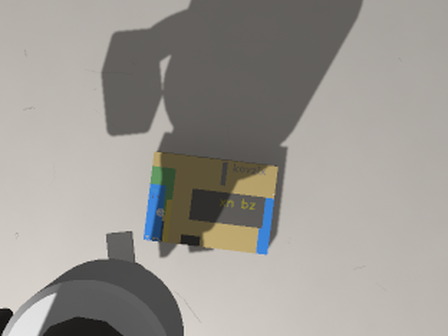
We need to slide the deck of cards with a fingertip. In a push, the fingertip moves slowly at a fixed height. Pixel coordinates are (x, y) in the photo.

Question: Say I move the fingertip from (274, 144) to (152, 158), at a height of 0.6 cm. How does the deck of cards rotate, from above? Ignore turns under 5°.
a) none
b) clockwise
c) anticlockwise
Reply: c
